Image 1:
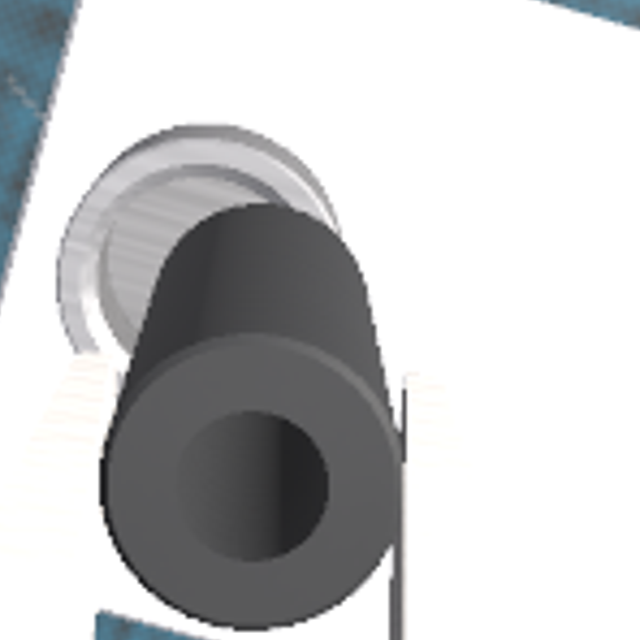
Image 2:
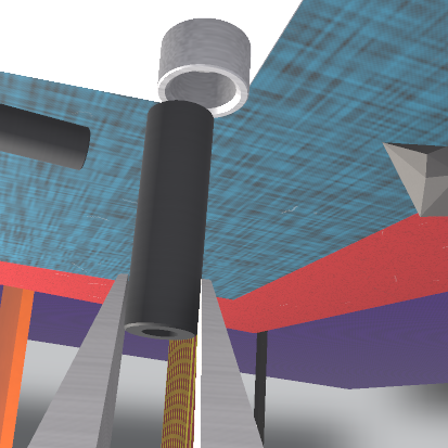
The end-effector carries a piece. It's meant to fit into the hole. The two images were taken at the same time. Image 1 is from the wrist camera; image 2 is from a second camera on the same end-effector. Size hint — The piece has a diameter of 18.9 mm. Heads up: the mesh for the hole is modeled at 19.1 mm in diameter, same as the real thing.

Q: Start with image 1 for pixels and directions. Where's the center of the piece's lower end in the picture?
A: (260, 311)

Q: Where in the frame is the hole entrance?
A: (200, 284)

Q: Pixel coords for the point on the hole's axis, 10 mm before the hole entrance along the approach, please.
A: (194, 303)

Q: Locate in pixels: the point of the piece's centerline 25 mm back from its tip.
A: (257, 368)

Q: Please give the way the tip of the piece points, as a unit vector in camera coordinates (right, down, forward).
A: [0.01, -0.21, 0.98]

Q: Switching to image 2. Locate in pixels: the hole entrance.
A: (202, 94)

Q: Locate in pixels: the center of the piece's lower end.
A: (180, 119)

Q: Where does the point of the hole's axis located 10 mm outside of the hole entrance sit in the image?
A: (200, 125)

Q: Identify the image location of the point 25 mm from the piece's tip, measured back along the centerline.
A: (172, 200)

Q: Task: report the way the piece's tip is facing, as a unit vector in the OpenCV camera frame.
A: [0.09, -0.96, 0.26]

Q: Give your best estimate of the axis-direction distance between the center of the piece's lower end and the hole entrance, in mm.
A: 9

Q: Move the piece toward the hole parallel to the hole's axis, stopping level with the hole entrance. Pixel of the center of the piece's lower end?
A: (182, 91)

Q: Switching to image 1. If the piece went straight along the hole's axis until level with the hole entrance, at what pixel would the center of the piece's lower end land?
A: (263, 294)

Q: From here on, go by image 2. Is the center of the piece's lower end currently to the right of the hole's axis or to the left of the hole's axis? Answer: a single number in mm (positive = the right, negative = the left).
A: -6

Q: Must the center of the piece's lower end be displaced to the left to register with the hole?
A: no
